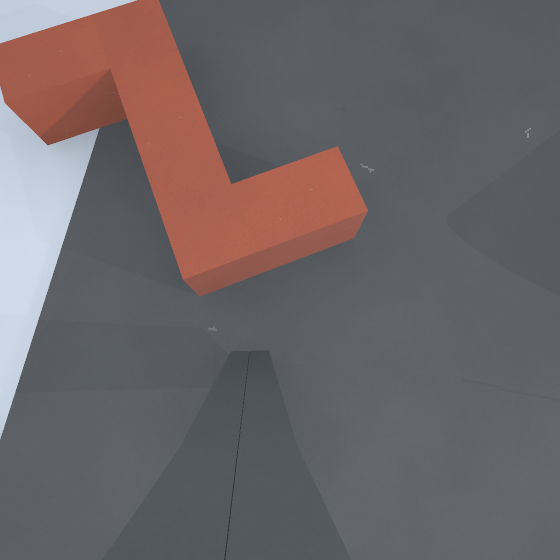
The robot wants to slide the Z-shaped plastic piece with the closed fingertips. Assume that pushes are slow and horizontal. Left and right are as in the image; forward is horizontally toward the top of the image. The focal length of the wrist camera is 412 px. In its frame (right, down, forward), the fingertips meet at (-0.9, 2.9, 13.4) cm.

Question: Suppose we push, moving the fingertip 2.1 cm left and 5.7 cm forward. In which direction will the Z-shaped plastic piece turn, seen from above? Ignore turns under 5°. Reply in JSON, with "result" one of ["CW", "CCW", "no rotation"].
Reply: {"result": "no rotation"}
